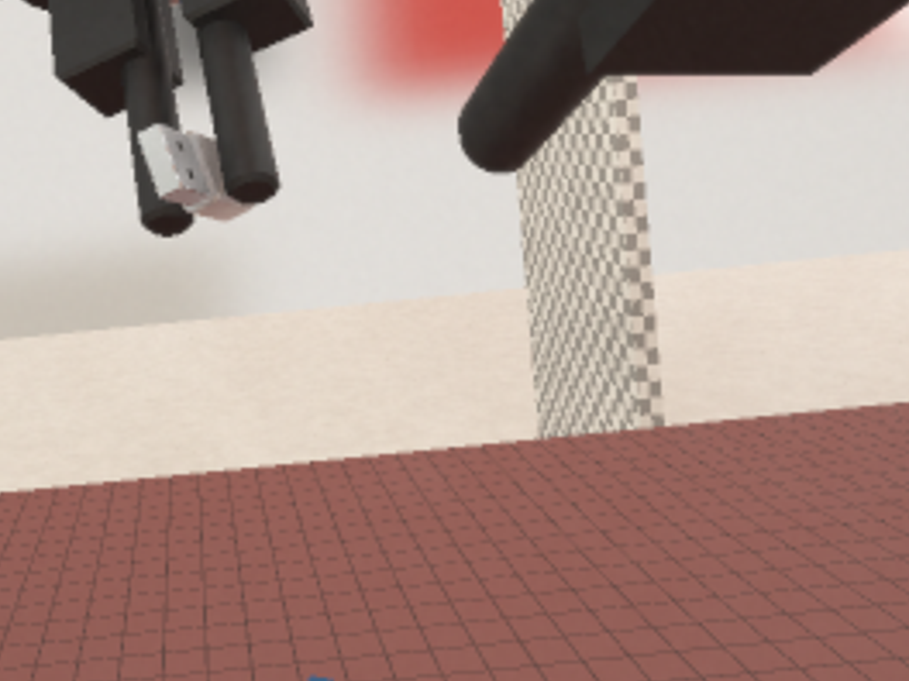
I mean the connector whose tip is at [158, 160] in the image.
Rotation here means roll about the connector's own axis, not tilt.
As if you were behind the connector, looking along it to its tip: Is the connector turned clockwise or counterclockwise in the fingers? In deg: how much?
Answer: Clockwise, 5°
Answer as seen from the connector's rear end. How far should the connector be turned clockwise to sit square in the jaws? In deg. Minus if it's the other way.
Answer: -5
